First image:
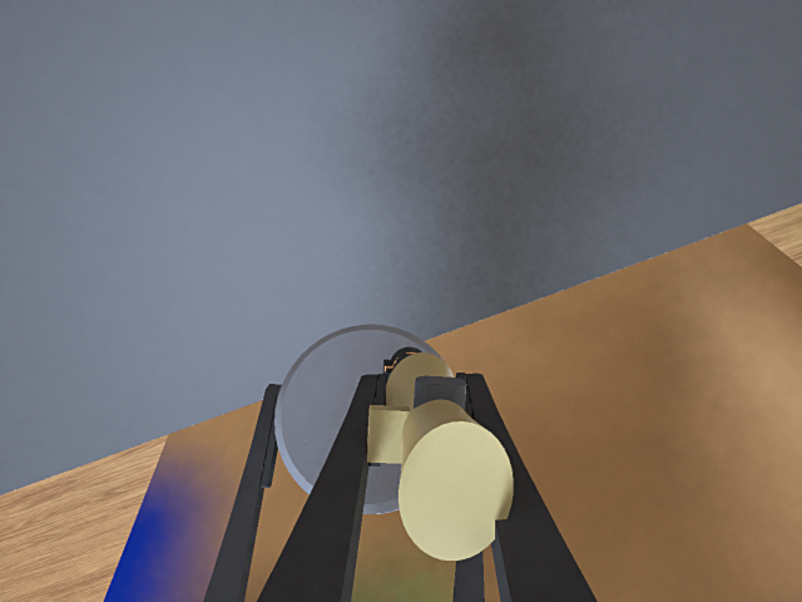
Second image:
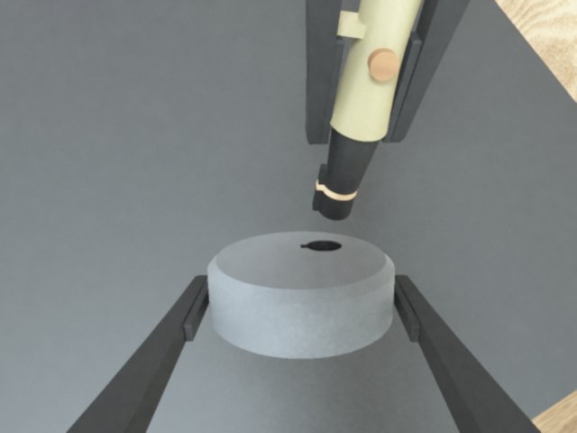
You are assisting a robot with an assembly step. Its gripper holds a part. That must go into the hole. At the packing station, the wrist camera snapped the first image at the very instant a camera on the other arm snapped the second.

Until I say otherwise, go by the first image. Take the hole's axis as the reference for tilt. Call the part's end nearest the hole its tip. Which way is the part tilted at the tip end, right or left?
Left
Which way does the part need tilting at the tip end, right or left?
Right
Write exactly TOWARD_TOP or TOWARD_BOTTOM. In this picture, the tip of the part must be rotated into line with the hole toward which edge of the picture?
TOWARD_BOTTOM
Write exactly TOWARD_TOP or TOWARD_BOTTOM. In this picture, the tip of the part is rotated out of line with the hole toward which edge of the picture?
TOWARD_TOP
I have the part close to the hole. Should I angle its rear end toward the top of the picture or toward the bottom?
Top
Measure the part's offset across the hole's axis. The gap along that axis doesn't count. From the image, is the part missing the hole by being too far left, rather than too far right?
No
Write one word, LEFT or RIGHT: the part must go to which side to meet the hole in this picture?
LEFT
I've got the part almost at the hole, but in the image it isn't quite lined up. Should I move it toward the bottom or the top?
bottom
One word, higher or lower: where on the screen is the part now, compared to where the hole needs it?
higher
